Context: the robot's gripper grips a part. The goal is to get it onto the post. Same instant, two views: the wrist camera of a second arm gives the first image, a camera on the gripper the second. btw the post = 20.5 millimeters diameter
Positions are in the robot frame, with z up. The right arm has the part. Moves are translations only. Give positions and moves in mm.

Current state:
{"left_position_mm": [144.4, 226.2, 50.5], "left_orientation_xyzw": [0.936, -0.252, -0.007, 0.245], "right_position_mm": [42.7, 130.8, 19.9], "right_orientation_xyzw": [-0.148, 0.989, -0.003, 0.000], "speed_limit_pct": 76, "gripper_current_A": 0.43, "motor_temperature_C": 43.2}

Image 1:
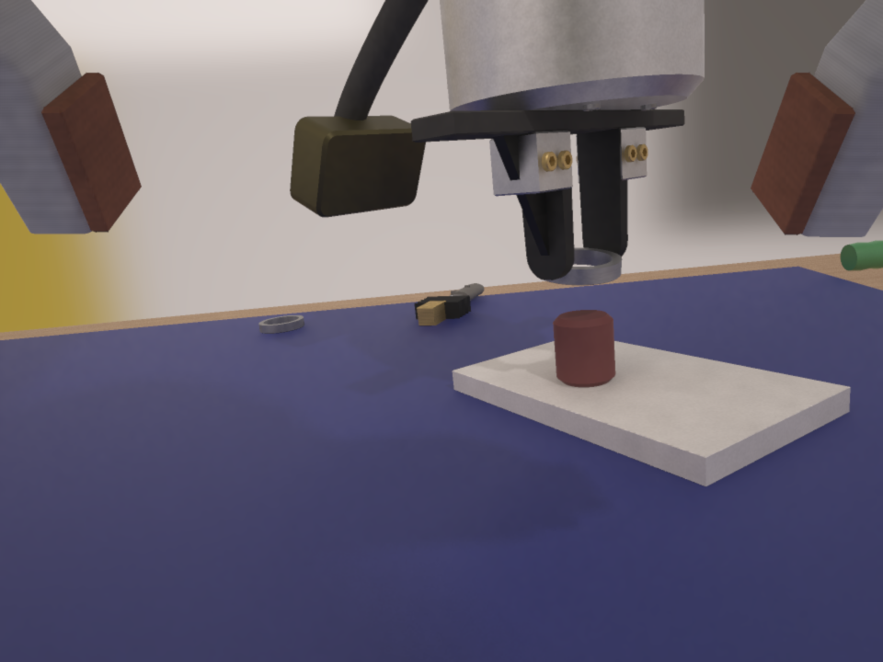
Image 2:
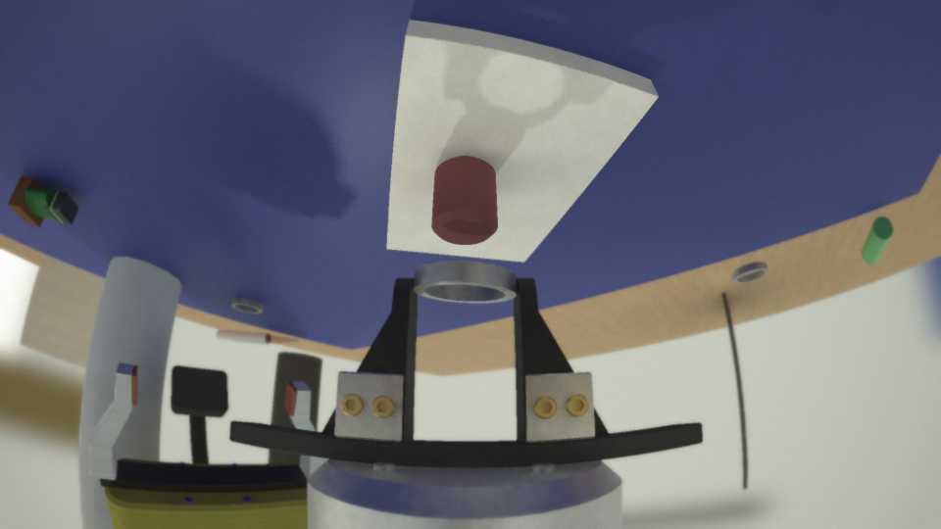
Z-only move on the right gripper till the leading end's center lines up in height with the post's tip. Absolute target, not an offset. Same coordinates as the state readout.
[42.7, 130.8, 5.4]
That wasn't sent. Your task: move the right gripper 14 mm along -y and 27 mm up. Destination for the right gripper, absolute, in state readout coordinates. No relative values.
[42.7, 116.8, 46.9]
